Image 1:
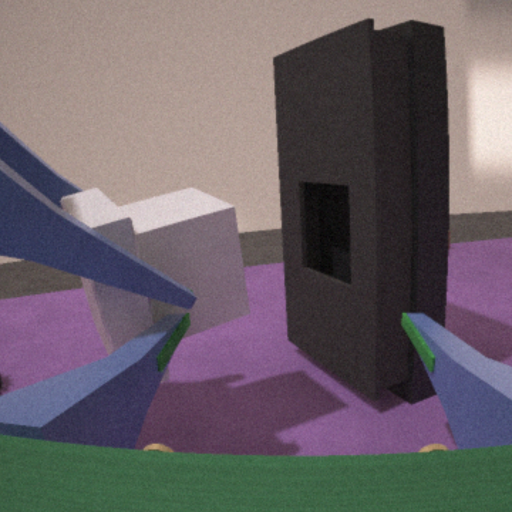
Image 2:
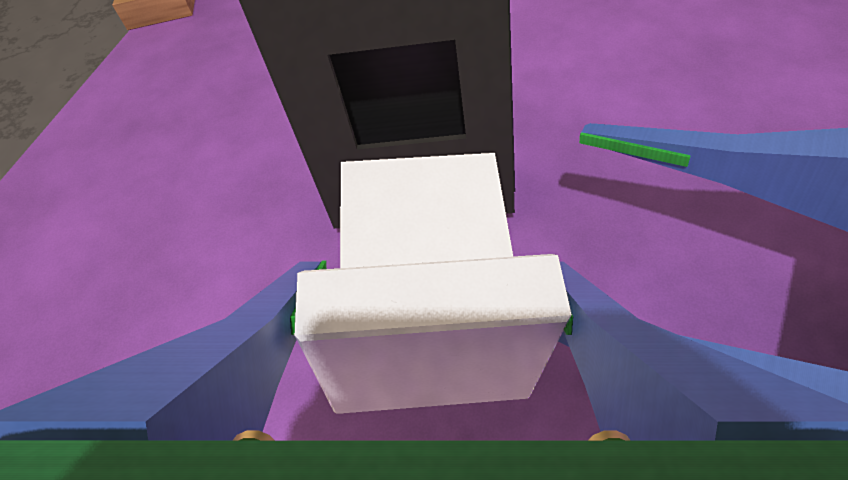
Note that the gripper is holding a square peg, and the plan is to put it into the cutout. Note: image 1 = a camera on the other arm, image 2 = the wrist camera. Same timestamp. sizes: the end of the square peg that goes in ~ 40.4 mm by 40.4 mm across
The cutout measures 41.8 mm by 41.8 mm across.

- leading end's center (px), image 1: x=219, y=246
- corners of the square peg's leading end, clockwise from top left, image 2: x=340, y=162, x=494, y=152, x=482, y=234, x=357, y=242
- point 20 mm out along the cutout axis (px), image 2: x=399, y=138
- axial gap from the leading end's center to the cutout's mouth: 0.050 m
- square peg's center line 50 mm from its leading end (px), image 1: x=92, y=287
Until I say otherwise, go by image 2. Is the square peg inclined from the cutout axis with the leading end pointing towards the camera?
yes
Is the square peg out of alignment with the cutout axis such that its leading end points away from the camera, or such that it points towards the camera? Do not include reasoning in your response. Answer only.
towards
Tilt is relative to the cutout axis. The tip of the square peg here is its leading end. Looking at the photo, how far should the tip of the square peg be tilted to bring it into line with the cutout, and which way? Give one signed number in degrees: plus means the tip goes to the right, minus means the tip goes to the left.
5°
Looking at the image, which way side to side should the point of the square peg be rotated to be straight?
Right
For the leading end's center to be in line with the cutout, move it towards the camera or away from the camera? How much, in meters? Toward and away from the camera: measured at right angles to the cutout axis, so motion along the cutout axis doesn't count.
away, 0.002 m
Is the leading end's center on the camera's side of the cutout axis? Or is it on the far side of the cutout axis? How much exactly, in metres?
camera's side, 0.002 m
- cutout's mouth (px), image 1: x=323, y=231
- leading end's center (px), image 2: x=419, y=202
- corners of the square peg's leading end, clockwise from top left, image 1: x=192, y=187, x=234, y=206, x=250, y=313, x=207, y=277
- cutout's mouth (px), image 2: x=401, y=99
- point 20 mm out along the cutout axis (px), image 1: x=282, y=236
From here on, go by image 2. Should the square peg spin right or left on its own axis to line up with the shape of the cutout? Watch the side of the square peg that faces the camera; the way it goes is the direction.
left
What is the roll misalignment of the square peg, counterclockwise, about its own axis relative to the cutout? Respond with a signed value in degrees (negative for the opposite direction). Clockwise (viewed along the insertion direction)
-8
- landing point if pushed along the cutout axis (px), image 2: x=420, y=95
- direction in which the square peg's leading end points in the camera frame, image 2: [-0.08, -0.84, 0.53]
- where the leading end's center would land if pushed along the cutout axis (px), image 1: x=331, y=230
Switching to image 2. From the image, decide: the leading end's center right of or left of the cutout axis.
right
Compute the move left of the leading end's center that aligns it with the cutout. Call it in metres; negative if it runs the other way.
0.007
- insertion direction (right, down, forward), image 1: [0.88, -0.17, 0.43]
